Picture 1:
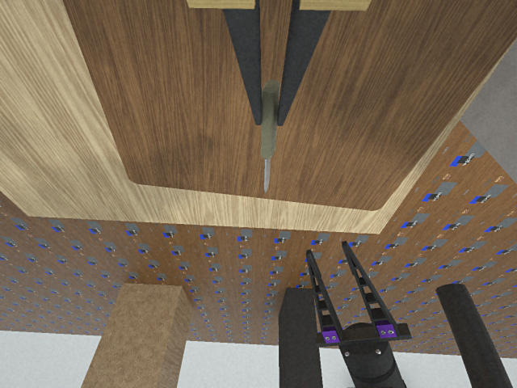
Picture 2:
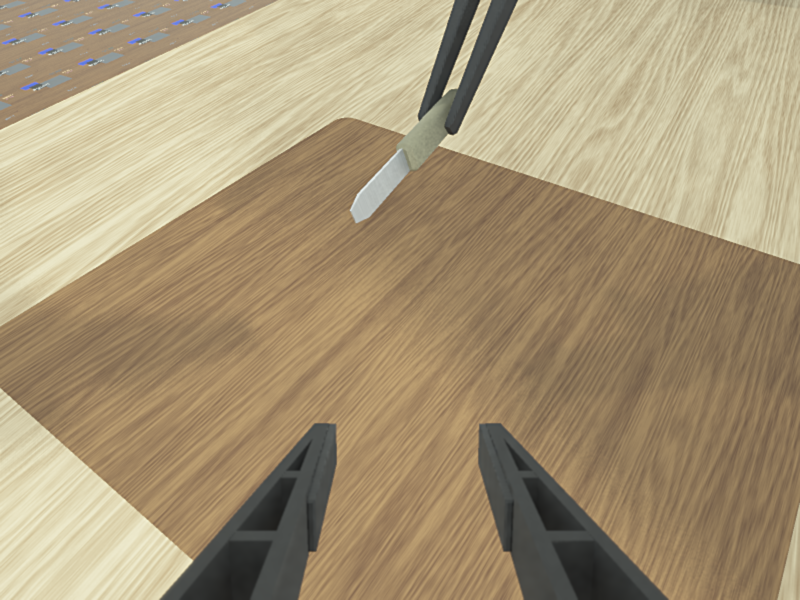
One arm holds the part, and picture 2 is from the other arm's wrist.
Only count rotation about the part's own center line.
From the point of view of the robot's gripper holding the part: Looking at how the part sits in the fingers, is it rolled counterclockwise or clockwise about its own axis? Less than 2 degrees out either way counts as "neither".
clockwise

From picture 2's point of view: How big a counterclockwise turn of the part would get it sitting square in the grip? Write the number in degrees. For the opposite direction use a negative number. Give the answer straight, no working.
-17

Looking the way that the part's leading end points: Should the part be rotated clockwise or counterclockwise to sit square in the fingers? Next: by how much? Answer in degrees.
counterclockwise, 17 degrees

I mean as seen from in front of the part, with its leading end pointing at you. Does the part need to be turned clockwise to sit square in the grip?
yes
